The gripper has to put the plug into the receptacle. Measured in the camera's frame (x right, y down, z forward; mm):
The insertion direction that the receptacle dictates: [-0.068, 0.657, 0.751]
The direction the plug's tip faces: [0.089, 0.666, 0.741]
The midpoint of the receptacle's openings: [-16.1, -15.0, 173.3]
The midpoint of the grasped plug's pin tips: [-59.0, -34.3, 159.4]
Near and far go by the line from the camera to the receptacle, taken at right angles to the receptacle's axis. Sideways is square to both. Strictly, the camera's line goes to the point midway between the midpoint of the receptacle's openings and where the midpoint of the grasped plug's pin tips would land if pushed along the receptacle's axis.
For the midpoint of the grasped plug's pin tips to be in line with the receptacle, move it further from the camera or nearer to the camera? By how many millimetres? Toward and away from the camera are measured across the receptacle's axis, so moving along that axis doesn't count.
nearer, 15.3 mm
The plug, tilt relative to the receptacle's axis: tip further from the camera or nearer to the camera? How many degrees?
nearer, 3 degrees
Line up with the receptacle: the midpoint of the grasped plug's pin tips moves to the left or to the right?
right
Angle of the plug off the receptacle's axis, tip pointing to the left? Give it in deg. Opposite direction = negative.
-9
